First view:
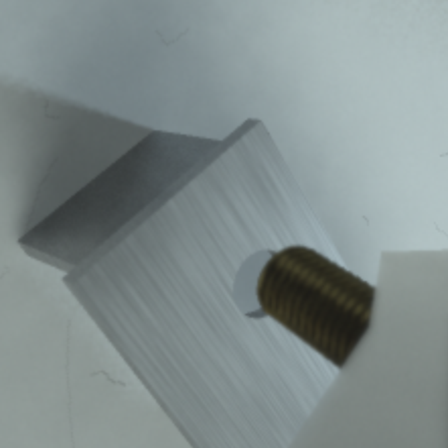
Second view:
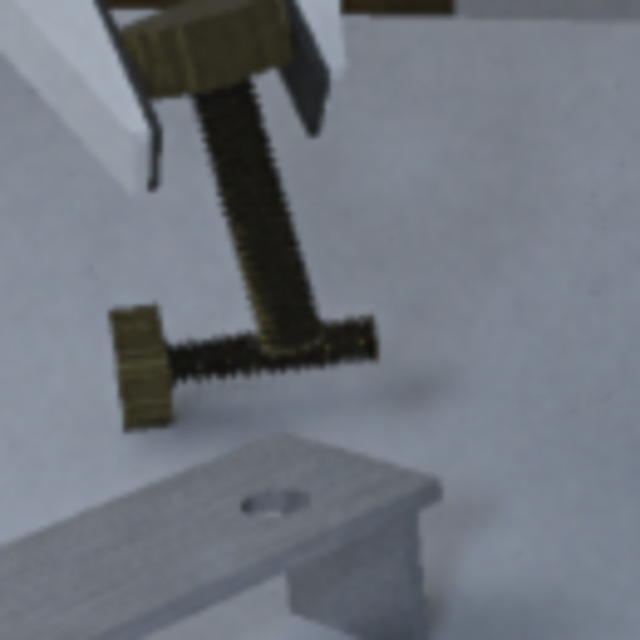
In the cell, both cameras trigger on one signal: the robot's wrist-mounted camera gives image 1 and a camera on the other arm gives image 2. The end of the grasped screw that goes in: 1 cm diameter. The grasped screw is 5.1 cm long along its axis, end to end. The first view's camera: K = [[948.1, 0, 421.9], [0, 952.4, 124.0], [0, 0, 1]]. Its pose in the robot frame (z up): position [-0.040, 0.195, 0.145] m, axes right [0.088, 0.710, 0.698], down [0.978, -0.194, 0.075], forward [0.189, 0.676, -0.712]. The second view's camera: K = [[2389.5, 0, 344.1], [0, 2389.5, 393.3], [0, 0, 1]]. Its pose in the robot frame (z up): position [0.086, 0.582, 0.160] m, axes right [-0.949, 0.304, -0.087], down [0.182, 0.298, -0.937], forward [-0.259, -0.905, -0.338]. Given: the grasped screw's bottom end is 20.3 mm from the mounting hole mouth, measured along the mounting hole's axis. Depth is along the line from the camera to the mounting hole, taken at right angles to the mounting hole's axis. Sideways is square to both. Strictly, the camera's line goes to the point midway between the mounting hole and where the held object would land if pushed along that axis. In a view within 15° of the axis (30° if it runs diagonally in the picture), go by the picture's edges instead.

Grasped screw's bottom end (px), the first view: [288, 280]
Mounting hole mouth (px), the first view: [262, 283]
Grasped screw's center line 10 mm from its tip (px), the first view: [333, 310]
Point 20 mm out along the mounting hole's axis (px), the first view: [347, 312]
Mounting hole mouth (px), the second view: [275, 502]
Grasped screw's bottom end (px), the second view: [294, 344]
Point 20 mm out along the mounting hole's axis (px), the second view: [261, 373]
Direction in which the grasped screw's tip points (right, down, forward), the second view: [0.26, 0.92, 0.29]
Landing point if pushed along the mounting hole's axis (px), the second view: [307, 472]
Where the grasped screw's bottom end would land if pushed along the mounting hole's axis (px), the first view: [203, 253]
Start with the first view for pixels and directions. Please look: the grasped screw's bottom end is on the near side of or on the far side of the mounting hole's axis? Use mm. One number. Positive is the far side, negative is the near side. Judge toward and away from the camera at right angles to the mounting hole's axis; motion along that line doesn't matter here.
-11.7
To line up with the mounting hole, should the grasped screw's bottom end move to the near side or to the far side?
Far side
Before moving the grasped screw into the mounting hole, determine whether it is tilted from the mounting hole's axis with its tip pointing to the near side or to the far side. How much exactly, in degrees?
0°
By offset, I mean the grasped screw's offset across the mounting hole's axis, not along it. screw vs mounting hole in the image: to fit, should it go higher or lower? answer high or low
low
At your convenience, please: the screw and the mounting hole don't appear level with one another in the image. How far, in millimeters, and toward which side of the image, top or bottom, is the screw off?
Toward the top, 1.6 mm
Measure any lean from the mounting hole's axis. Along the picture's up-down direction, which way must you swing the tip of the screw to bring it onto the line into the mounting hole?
Downward
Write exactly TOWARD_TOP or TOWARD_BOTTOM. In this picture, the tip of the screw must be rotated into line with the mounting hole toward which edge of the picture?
TOWARD_BOTTOM
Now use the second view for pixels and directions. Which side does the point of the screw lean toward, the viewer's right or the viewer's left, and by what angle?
The viewer's right, 10°
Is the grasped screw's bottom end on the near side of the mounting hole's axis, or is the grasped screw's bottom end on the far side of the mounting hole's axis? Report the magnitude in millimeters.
10.7 mm to the far side
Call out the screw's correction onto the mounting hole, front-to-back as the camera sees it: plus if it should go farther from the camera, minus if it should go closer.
-10.7 mm
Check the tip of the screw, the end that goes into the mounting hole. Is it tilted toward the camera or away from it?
Toward the camera
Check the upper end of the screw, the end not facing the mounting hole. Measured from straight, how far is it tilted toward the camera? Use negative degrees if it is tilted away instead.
-3°
